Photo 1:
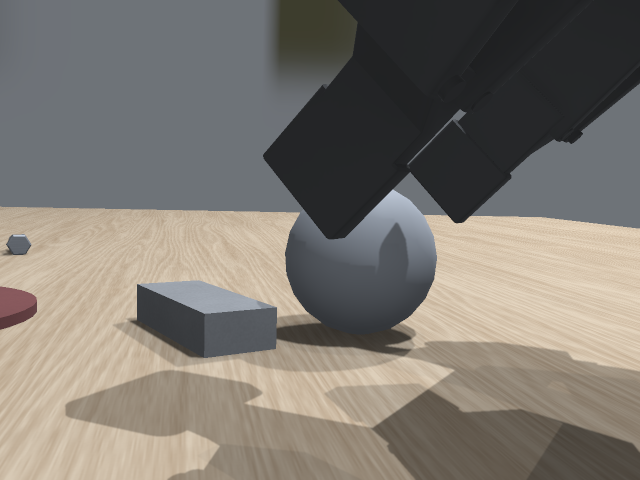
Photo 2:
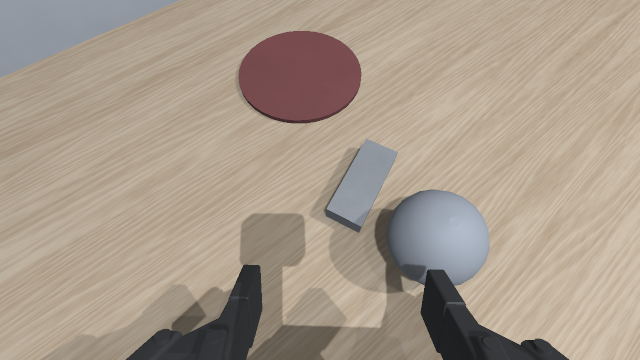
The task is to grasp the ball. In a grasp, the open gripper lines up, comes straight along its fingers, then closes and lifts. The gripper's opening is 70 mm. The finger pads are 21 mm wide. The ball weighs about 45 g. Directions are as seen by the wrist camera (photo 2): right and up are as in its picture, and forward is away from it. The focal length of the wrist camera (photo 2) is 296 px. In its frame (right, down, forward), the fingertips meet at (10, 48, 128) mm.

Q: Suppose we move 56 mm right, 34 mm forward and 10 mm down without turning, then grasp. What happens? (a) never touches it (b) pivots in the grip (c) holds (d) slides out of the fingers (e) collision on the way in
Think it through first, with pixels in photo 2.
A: Open fingertips: (375, 284) and (502, 287)
Their height above the table: 14 mm
Way in: clear.
The fingers overlap it by 13 mm from their tips.
They meet a corner or a slope.
That's too steep for friction to hold.
Answer: d

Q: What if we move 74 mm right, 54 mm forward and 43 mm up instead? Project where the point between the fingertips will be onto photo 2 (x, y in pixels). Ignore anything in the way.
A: (455, 187)

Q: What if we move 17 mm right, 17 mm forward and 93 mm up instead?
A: (374, 88)
